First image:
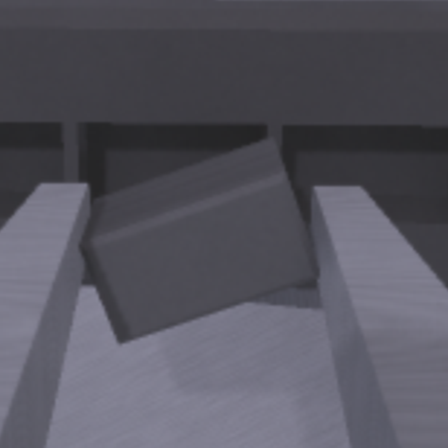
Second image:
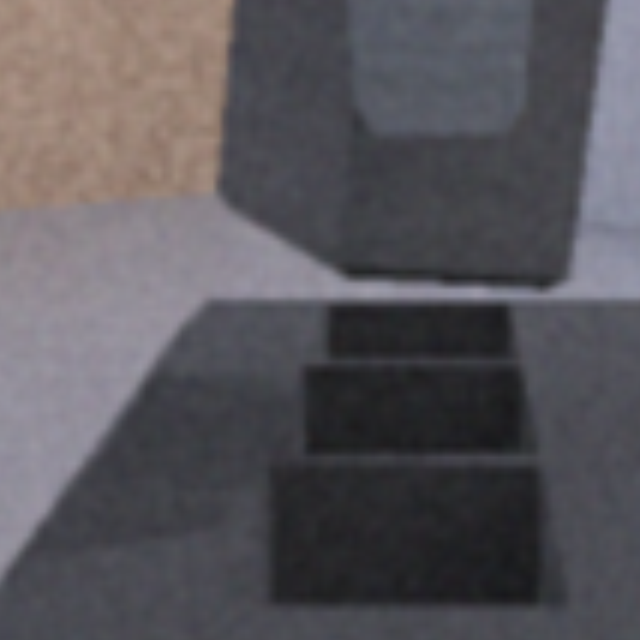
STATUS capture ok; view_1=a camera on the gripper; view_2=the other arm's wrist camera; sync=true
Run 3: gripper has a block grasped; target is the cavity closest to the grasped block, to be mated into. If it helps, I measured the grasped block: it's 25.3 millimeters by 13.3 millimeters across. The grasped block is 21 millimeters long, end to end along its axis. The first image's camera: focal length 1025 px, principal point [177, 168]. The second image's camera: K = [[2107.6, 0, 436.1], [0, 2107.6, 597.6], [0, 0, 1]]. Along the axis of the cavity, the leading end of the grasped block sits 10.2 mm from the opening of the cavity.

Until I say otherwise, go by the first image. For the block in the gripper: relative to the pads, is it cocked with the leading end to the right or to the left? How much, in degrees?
0 degrees
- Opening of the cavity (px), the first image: [172, 172]
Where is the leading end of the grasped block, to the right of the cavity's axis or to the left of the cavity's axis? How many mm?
Right, 4.1 mm
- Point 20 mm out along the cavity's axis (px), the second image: [408, 72]
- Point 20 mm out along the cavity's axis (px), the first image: [167, 229]
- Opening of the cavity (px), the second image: [409, 405]
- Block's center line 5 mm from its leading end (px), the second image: [388, 162]
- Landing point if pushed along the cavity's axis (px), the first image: [200, 184]
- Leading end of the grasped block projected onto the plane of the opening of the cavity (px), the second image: [379, 419]
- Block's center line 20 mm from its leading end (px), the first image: [200, 260]
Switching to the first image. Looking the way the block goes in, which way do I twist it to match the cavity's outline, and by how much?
Clockwise, 20°
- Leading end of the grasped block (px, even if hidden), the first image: [199, 212]
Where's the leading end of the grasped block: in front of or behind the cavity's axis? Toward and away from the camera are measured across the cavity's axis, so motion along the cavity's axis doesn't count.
Behind
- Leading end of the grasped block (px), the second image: [378, 249]
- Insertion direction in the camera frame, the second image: [0.00, 0.96, 0.29]
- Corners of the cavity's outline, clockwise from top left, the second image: [303, 366], [521, 366], [539, 454], [273, 454]
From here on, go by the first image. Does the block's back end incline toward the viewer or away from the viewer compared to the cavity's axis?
Toward
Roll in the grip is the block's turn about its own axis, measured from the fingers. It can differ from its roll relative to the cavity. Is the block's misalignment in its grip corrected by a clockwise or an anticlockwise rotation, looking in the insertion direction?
Clockwise
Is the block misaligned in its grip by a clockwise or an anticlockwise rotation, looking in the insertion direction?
Anticlockwise
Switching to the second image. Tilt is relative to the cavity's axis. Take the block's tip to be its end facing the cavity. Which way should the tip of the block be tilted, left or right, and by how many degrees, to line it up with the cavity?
Right, 7 degrees
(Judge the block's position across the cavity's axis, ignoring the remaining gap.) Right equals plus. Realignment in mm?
1.8 mm
